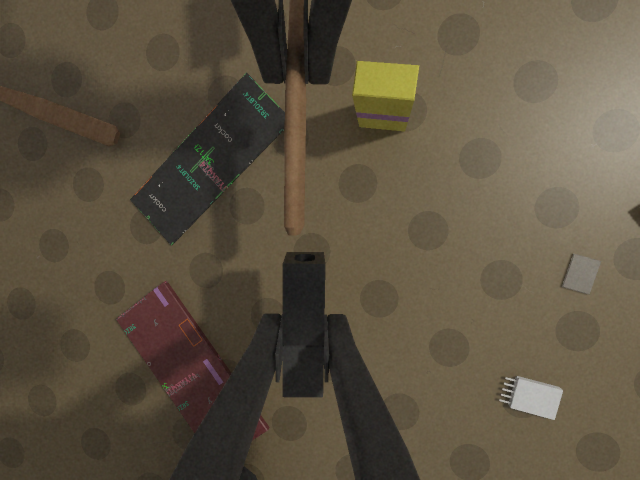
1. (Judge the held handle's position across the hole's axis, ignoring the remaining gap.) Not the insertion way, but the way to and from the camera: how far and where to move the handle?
6.4 mm closer to the camera

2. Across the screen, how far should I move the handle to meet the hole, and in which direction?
4.8 mm to the right
